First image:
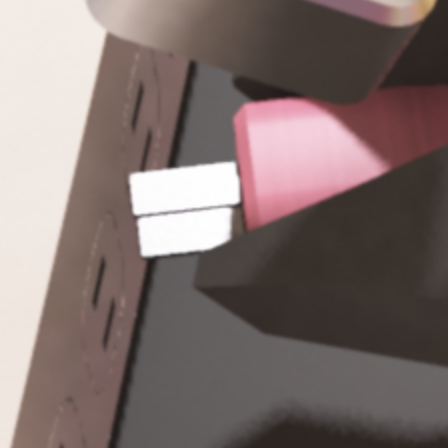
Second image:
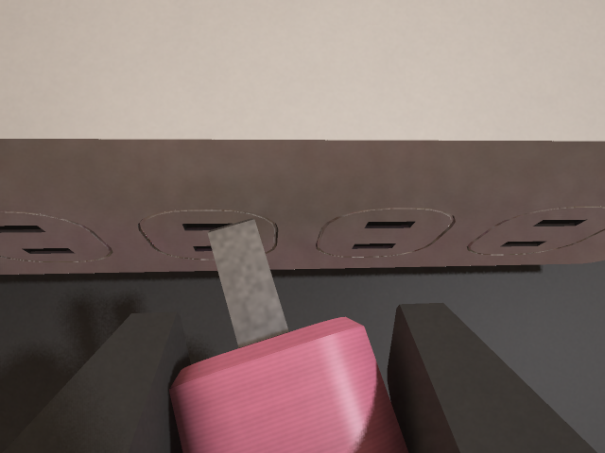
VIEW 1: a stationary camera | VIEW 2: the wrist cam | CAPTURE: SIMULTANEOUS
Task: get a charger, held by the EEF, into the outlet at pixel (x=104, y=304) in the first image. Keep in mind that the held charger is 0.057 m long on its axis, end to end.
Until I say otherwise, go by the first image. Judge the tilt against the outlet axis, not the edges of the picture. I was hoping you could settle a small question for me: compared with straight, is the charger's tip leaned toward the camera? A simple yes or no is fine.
Yes

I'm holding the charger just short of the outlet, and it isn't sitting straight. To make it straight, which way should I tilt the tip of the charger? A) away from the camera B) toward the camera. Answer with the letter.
A

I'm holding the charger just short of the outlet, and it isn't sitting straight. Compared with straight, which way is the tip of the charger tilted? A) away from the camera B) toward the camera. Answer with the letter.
B

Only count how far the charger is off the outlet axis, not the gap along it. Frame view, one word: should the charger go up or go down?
down

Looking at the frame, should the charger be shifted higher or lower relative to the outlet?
Lower

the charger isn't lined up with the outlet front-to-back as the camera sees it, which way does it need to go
back, away from the camera

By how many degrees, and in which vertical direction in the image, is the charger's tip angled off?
13° down

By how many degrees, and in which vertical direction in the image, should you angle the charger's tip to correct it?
13° up

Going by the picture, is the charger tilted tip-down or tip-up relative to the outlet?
tip-down
